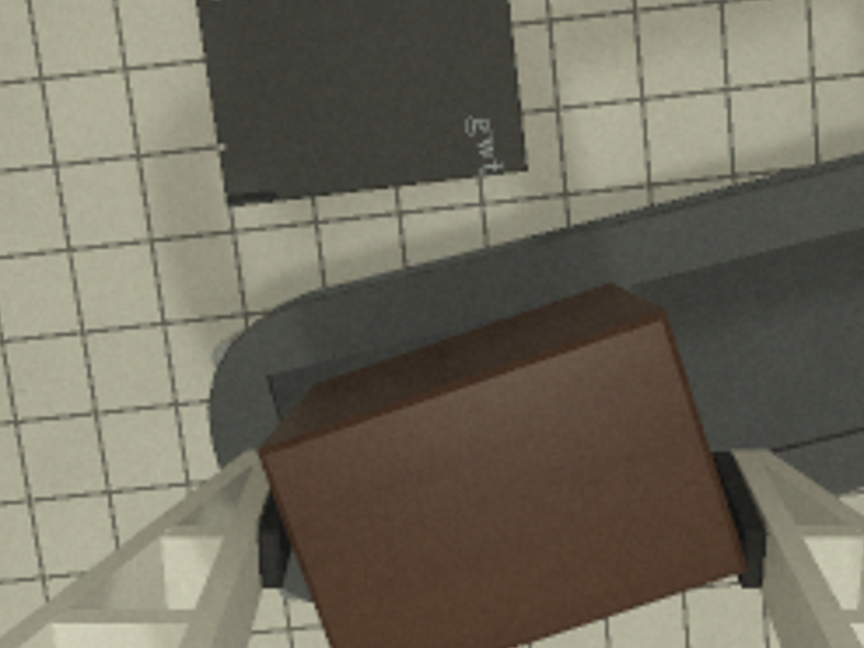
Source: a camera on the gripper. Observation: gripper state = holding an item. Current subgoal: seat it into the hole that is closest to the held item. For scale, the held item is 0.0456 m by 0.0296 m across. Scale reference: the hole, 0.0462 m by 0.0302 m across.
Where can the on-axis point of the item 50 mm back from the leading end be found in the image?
(502, 491)
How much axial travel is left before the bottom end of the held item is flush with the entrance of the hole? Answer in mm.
Unclear when looking along the axis: about 0 to 14 mm. A look from the side would help.
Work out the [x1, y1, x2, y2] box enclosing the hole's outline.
[266, 302, 608, 563]
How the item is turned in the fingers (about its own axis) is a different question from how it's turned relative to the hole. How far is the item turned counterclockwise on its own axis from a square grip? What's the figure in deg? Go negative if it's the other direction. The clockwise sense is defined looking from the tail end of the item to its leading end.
19
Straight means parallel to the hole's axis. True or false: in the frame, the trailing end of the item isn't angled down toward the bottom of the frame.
True
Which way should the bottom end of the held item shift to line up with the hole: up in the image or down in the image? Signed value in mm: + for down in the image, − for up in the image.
2.5
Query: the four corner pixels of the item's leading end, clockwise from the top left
(321, 387), (607, 288), (665, 469), (385, 563)
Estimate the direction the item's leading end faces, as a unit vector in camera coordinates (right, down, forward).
[0.00, -0.18, 0.98]
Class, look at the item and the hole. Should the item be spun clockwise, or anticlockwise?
clockwise
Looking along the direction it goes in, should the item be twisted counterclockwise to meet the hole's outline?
No.
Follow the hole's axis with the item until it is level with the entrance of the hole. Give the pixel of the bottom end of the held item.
(494, 419)
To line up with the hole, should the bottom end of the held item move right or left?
left
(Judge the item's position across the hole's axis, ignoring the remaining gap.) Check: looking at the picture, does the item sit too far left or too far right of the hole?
Too far right
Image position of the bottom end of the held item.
(494, 428)
